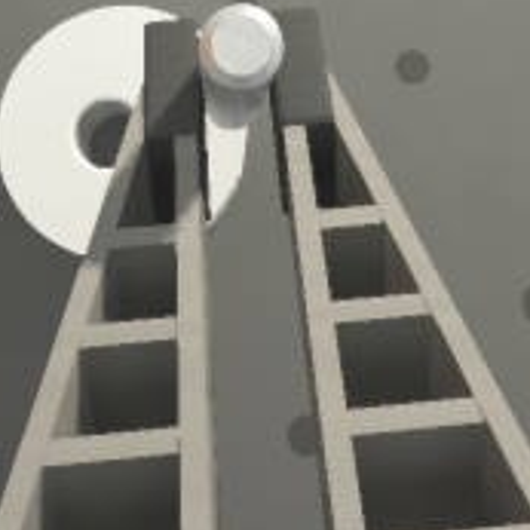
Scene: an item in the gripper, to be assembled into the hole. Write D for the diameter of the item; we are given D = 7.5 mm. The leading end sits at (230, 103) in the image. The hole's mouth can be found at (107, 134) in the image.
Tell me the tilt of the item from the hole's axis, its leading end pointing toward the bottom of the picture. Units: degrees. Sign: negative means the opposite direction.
-2
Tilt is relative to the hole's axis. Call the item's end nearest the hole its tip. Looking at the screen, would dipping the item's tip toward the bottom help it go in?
Yes
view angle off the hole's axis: 8 degrees
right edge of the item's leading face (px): (250, 103)
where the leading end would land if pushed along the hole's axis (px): (231, 108)
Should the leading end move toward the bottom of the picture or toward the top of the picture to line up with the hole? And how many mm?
4 mm down
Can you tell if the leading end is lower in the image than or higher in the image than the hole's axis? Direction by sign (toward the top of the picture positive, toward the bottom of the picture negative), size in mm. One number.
4
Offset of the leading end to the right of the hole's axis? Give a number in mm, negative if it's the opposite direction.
18
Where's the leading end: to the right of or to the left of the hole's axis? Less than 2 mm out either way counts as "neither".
right
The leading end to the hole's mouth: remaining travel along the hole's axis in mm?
Unclear when looking along the axis: probably 2 to 21 mm. A look from the side would help.
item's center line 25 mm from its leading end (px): (233, 87)
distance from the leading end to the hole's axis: 18 mm
